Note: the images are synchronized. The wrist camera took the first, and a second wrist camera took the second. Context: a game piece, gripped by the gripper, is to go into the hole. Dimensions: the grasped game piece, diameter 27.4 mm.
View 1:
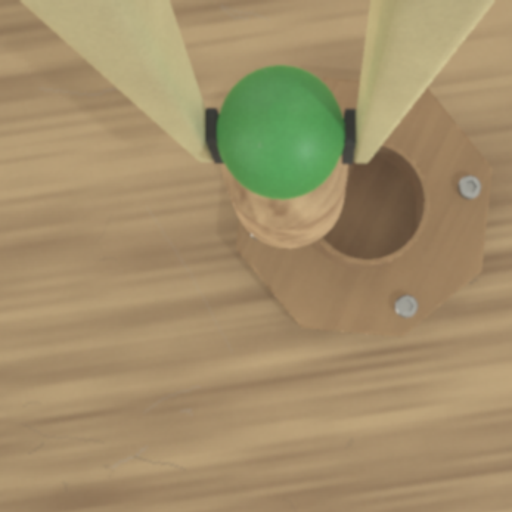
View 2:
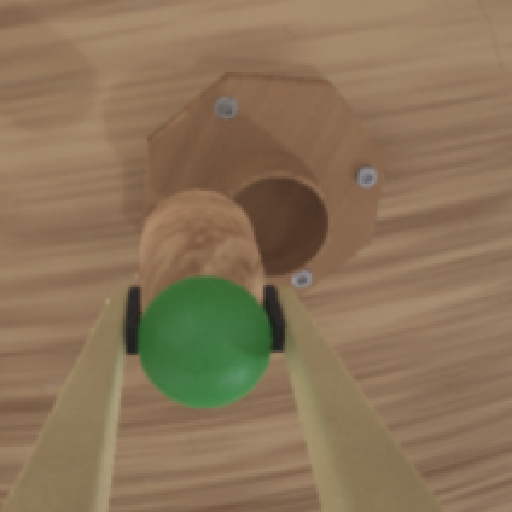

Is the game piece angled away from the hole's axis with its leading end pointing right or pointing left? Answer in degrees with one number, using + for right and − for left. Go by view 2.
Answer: 1
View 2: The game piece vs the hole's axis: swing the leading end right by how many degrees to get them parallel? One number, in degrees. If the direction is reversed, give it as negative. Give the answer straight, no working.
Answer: -1
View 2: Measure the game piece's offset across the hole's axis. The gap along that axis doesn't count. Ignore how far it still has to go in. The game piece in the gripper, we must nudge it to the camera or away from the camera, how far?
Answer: Away from the camera, 5.6 mm.
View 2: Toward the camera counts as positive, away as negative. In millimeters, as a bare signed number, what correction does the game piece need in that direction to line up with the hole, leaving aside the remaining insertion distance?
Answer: -5.6
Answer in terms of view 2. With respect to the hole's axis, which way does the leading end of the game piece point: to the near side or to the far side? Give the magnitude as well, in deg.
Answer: Far side, 5 deg
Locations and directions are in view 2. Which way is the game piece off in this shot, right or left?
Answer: It's off to the left.
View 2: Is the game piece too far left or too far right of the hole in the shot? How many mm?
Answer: Left, 19.4 mm
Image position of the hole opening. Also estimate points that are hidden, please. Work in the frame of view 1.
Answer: x=367, y=202
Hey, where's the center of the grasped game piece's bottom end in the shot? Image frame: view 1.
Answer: x=288, y=193
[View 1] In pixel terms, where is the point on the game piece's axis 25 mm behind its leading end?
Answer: x=284, y=164
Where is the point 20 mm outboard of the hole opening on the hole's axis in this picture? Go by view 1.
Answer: x=375, y=188
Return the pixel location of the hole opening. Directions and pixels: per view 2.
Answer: x=273, y=228
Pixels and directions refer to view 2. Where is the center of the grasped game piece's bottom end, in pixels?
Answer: x=197, y=241
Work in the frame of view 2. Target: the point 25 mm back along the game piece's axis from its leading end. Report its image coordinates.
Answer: x=200, y=289
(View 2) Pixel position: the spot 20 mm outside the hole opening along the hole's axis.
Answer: x=287, y=267
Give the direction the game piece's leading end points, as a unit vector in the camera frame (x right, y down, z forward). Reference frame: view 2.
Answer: [-0.03, -0.22, 0.98]
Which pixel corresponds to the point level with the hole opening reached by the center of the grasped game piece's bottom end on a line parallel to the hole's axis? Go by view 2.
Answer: x=195, y=228
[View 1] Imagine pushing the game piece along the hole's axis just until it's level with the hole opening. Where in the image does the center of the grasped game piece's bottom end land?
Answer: x=288, y=197
